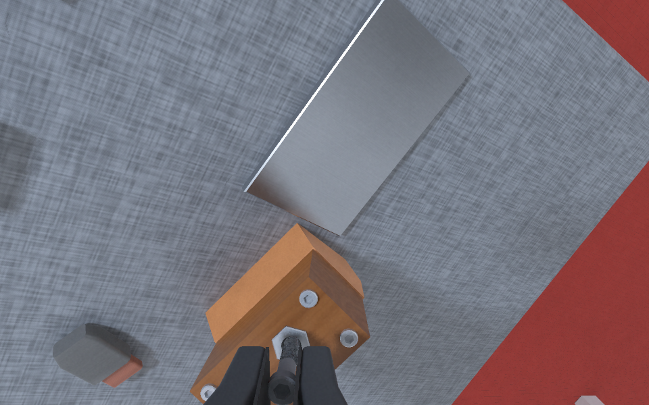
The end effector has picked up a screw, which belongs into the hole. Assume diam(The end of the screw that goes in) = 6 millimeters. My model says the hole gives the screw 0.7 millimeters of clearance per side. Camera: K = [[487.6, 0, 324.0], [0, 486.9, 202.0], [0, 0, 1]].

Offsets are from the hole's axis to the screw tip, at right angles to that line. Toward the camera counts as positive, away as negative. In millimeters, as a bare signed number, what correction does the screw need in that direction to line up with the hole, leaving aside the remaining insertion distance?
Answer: -0.9
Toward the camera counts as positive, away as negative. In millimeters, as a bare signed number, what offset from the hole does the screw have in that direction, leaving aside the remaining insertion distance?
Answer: 0.9
